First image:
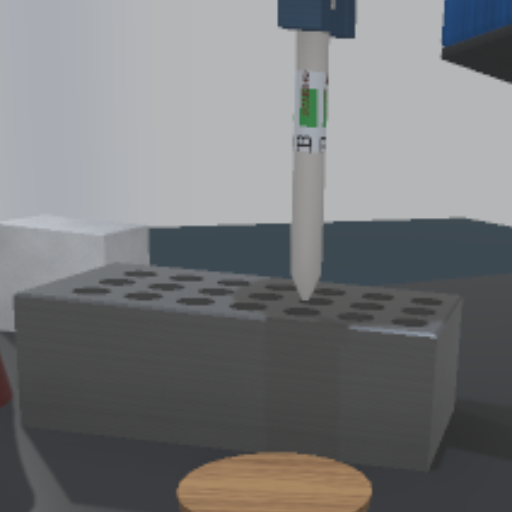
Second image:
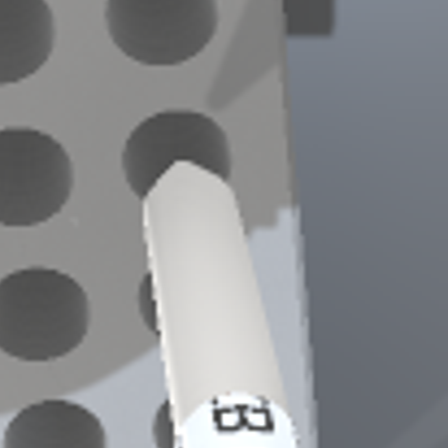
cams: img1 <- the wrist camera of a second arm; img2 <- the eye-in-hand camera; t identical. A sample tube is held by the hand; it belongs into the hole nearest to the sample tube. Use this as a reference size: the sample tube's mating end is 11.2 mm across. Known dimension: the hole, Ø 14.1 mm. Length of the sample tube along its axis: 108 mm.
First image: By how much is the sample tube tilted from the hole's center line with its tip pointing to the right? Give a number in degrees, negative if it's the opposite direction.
0
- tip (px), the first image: (305, 299)
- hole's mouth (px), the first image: (301, 311)
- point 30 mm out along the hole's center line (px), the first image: (304, 231)
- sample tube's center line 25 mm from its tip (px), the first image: (307, 231)
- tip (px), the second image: (182, 170)
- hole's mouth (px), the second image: (177, 160)
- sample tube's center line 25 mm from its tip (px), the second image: (203, 280)
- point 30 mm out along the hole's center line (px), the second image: (202, 290)
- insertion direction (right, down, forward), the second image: [-0.01, -0.31, 0.95]
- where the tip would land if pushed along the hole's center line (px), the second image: (178, 151)
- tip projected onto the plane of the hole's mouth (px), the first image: (304, 312)
